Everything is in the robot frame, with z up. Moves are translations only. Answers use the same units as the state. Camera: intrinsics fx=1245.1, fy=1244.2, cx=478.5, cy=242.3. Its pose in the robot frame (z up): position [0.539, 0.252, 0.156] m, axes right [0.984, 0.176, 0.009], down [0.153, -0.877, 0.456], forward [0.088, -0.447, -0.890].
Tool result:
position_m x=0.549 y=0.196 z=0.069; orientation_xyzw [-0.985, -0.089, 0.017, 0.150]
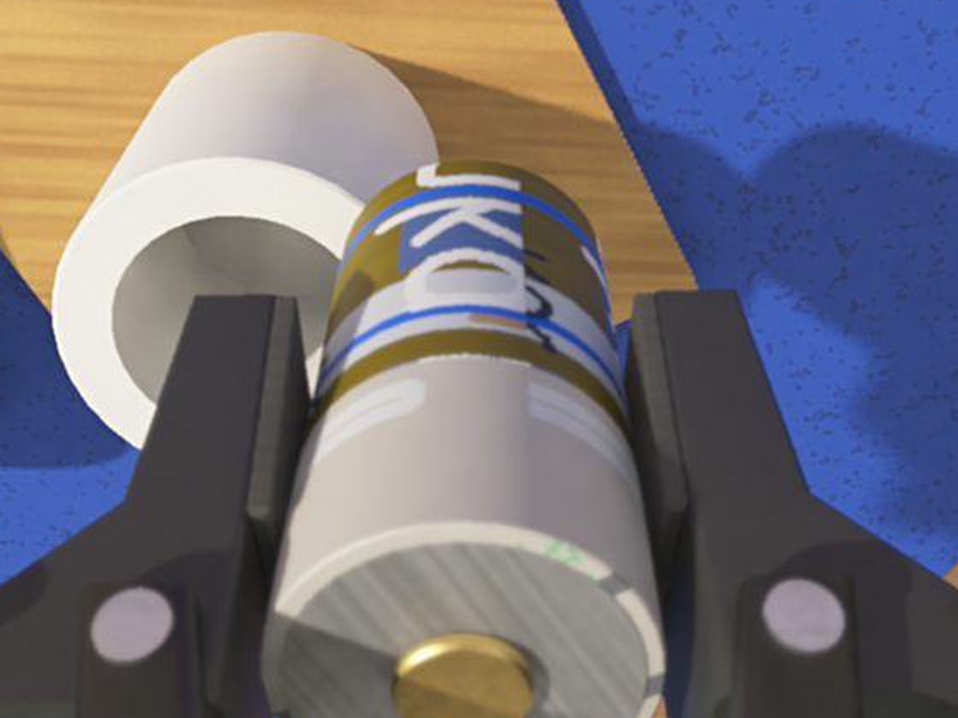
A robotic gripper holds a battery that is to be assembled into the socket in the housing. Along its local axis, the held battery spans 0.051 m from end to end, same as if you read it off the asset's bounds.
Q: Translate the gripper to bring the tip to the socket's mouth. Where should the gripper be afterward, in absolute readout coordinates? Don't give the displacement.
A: x=0.527 y=0.183 z=0.066

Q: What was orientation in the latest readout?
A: [-0.985, -0.089, 0.017, 0.150]
